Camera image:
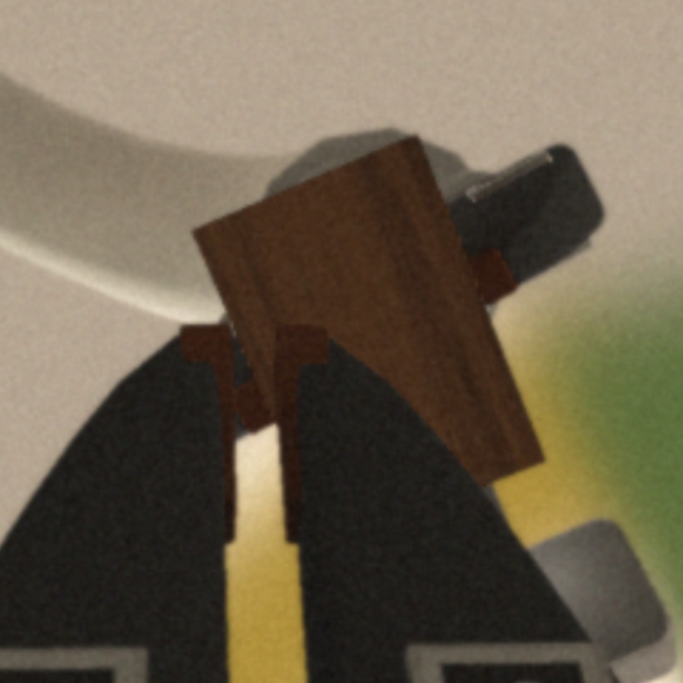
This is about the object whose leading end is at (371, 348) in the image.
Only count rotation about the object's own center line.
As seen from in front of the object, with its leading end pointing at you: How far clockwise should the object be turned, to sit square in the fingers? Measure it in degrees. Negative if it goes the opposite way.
-7
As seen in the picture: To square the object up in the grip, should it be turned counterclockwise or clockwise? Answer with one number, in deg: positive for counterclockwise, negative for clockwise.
7
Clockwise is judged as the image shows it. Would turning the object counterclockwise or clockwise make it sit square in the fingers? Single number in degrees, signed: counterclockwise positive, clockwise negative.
7
